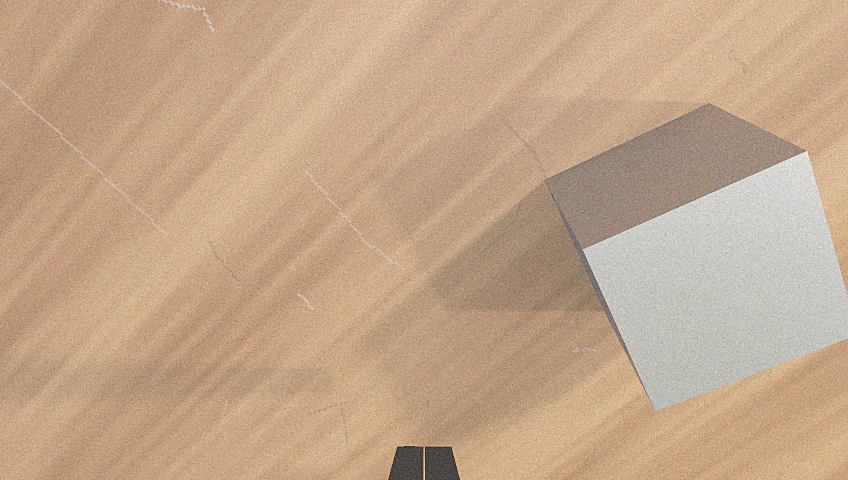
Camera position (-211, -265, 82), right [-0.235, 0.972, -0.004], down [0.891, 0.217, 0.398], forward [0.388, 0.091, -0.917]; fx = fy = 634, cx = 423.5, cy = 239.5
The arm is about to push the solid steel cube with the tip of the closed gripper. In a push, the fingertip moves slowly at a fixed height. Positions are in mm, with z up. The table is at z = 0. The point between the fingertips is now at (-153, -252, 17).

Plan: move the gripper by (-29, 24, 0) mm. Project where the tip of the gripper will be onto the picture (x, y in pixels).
(679, 313)

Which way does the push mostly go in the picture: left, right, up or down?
right

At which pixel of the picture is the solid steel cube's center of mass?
(683, 248)

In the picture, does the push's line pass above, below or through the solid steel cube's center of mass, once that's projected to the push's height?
Below it

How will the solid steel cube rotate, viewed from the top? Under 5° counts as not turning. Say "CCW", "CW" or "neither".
CCW

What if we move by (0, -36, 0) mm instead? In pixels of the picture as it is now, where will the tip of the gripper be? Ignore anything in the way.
(147, 407)
